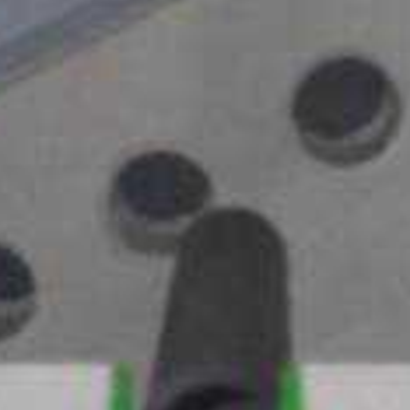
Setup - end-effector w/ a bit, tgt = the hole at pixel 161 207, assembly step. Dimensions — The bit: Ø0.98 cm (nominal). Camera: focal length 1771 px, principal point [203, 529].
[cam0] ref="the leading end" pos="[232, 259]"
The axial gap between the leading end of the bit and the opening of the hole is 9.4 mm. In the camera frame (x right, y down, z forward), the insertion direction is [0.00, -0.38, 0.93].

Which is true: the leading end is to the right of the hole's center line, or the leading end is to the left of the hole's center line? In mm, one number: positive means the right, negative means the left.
6.4
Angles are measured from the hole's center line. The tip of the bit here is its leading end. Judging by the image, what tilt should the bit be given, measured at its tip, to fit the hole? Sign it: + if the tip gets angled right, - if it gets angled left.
-2.0°
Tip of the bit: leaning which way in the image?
Right
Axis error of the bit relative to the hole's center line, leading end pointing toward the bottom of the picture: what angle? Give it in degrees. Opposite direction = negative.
0.2
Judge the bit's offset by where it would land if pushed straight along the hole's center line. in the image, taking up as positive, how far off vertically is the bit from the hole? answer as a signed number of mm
-2.6 mm
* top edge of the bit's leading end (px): [232, 215]
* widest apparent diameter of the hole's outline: 109 px
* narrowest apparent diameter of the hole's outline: 107 px
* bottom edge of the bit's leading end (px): [232, 303]
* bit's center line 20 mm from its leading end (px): [227, 319]
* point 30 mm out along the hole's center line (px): [153, 289]
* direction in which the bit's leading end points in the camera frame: [0.03, -0.37, 0.93]
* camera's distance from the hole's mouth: 16.6 cm
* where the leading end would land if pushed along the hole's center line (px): [230, 235]
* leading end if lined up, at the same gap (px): [159, 229]
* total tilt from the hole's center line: 2.0°
